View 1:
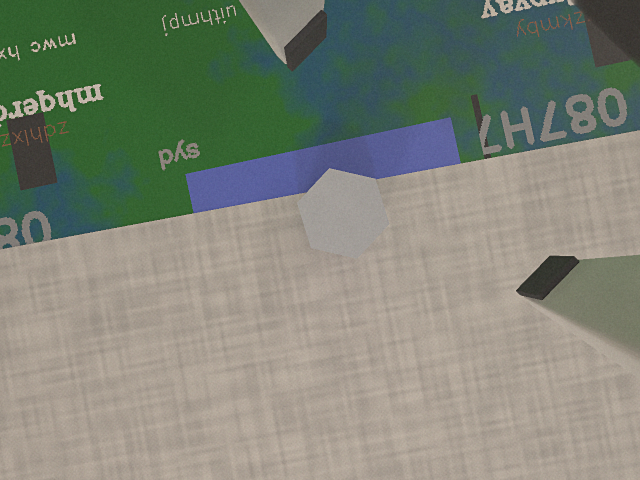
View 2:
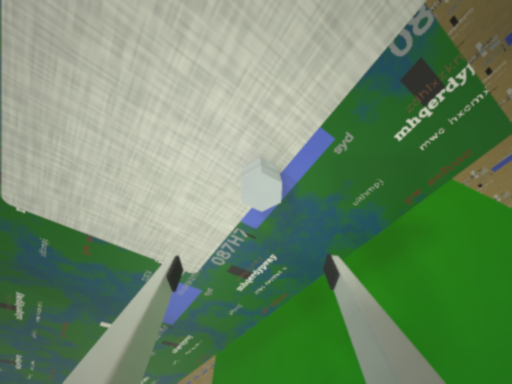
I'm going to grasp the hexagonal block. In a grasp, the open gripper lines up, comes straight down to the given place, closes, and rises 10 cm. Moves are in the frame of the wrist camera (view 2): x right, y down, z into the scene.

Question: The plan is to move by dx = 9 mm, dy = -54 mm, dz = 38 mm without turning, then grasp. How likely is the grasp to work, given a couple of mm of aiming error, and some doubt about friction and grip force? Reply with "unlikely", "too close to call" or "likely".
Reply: likely

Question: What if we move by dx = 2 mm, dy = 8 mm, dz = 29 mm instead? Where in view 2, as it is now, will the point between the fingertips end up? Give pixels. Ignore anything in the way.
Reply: (256, 258)

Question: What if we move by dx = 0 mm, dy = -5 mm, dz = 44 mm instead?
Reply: (254, 237)

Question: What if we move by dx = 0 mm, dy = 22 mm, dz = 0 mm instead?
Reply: (253, 296)

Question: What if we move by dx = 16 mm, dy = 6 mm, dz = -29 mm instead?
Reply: (285, 298)

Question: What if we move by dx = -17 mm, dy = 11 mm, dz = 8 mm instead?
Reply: (229, 274)

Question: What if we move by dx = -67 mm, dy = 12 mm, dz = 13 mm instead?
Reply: (160, 272)

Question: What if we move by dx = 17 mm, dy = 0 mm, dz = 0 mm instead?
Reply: (279, 262)
